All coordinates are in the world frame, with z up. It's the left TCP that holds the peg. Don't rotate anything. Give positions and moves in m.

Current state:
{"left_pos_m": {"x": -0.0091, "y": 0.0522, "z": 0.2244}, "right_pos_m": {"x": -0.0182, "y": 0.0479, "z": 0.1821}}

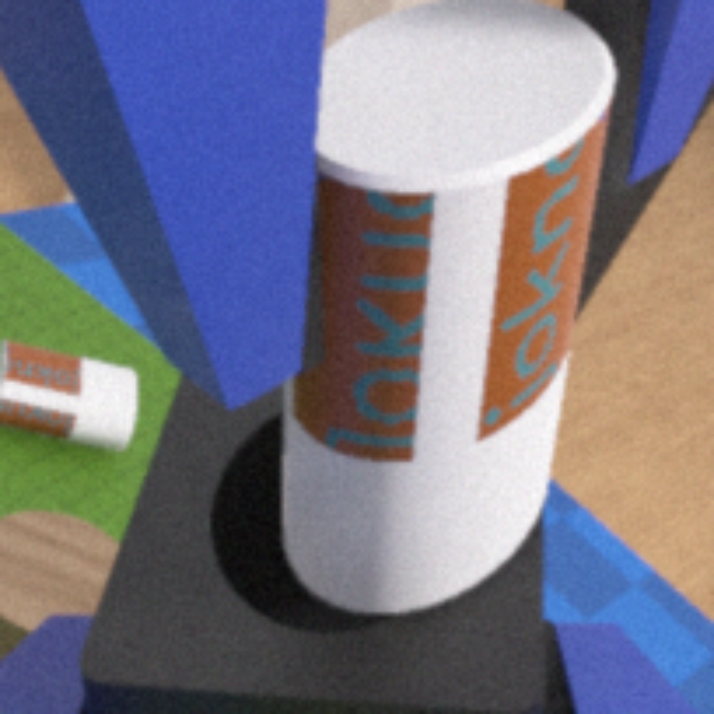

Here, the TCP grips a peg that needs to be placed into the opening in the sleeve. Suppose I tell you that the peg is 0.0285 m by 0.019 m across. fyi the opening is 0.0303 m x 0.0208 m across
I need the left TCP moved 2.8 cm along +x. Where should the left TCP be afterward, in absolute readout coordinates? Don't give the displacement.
{"x": 0.0189, "y": 0.0522, "z": 0.2244}
